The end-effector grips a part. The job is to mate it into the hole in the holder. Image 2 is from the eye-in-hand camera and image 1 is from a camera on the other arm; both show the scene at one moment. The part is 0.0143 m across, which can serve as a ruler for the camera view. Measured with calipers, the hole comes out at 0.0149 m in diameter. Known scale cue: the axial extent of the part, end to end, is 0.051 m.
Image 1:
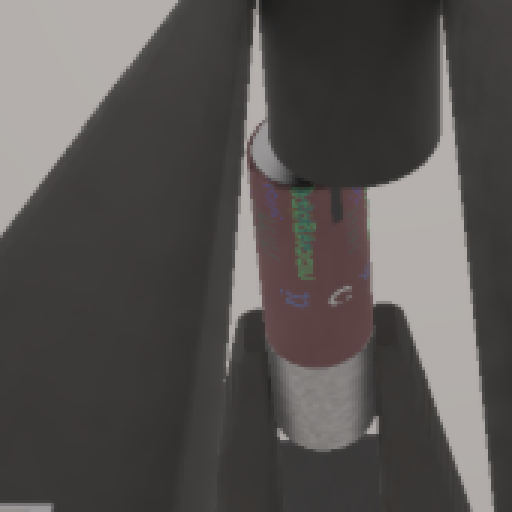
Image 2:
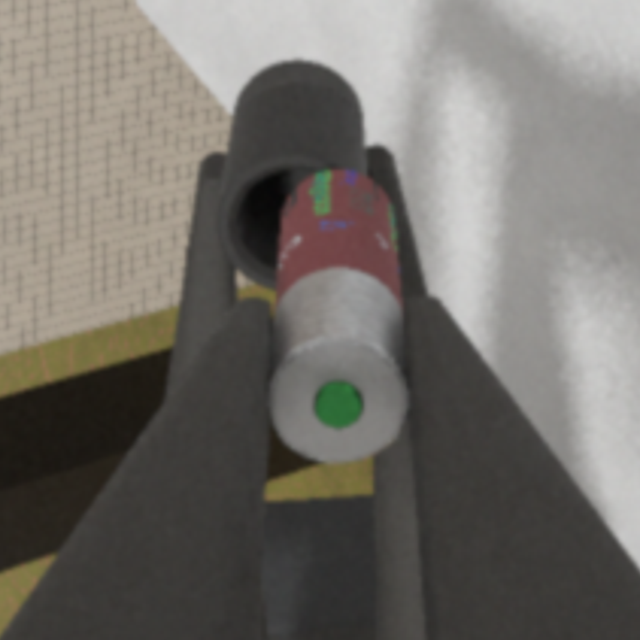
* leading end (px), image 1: (305, 145)
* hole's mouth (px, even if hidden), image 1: (354, 130)
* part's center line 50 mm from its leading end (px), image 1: (325, 406)
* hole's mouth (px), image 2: (293, 225)
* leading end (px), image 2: (338, 221)
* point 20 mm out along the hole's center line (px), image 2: (289, 292)
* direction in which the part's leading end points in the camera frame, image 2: [0.00, -0.37, 0.93]
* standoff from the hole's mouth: 4.1 mm
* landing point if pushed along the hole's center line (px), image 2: (338, 208)
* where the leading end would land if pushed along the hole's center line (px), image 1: (303, 119)
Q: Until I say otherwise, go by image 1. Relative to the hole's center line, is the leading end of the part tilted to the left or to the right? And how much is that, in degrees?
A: 0°
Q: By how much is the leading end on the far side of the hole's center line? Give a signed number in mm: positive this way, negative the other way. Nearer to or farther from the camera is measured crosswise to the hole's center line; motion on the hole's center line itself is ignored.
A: 2.3
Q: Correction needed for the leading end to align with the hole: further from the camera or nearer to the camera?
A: nearer
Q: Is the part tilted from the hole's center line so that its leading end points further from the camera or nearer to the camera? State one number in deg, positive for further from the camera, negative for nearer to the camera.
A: -3
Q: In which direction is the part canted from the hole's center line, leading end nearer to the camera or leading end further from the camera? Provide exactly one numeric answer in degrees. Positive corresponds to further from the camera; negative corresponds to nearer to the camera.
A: -3
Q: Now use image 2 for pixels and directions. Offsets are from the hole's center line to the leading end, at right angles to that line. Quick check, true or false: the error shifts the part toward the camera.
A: True
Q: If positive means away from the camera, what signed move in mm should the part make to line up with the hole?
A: +2.5 mm
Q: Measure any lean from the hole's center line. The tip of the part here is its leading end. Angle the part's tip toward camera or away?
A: toward
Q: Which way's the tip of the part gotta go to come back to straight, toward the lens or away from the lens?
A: Toward
